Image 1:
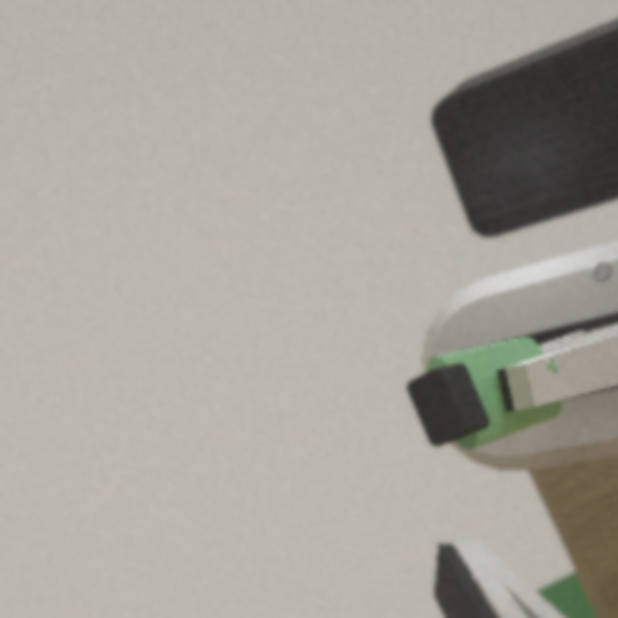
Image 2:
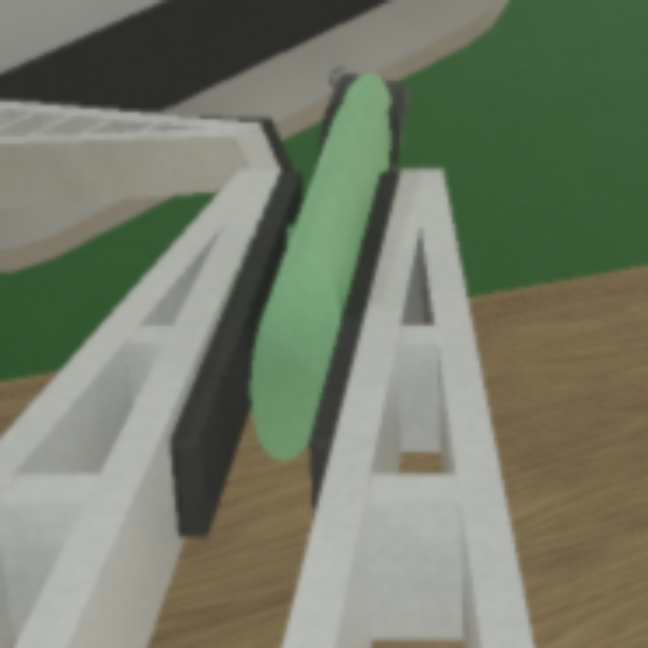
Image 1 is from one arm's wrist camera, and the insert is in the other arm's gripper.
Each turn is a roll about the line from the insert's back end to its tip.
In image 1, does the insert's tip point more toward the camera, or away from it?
Toward
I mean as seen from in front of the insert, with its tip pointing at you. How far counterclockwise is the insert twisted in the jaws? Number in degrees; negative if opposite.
+11
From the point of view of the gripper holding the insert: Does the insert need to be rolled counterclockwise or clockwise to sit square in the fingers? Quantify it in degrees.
11° counterclockwise
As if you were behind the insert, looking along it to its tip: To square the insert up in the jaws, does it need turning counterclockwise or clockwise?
Counterclockwise
